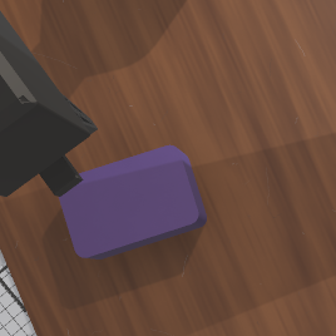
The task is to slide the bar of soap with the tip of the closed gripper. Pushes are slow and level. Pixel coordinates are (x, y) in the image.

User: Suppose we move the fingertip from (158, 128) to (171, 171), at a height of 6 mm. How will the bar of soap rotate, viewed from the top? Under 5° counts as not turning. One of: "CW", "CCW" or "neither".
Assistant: CW
